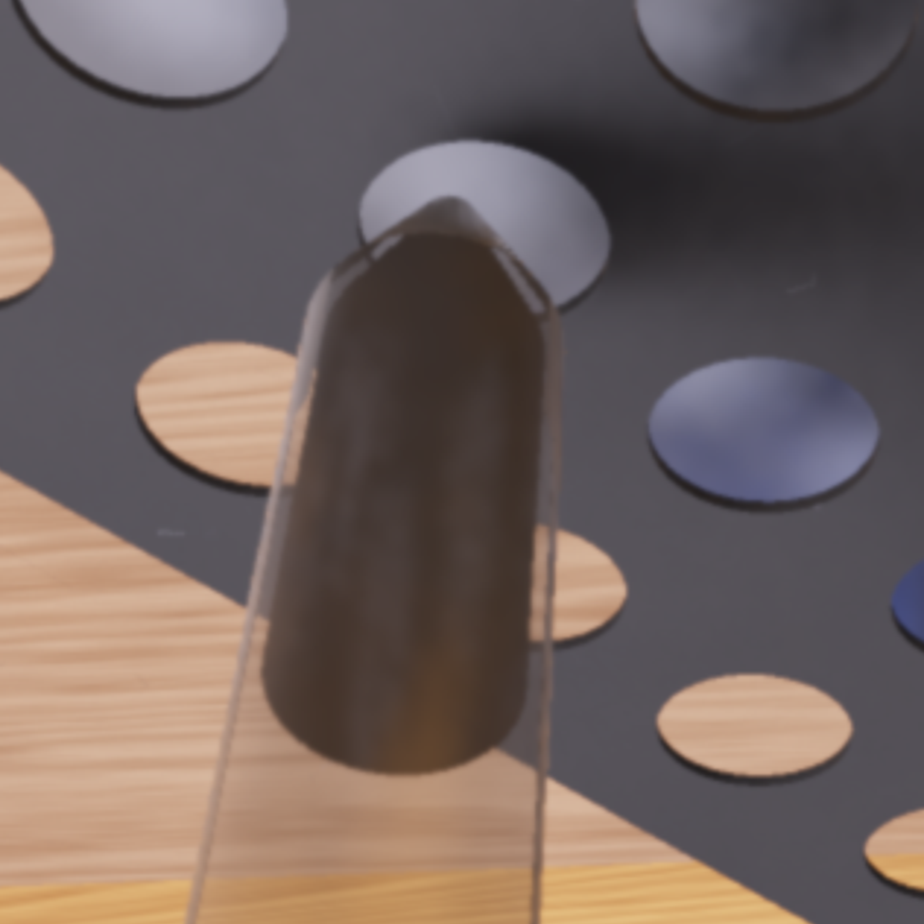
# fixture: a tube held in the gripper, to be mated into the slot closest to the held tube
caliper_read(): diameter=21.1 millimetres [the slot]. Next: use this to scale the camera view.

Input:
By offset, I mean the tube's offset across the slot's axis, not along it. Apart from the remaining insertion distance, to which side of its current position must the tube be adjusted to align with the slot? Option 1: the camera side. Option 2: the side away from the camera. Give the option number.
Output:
2
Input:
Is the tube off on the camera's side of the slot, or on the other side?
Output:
the camera's side
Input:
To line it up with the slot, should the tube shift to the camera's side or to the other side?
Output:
the other side
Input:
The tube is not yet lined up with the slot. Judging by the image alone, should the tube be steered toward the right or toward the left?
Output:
Toward the right
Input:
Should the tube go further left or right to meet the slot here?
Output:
right
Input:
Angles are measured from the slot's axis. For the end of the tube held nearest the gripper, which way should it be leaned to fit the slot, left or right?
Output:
left
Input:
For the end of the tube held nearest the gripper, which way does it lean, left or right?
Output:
right
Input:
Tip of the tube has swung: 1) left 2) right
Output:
1
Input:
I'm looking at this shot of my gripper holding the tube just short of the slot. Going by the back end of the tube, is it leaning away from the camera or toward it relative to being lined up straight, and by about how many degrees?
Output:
Toward the camera, 12°
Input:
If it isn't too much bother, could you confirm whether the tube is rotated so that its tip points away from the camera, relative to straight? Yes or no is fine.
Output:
Yes
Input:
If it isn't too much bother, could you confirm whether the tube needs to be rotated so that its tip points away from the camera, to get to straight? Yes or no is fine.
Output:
No
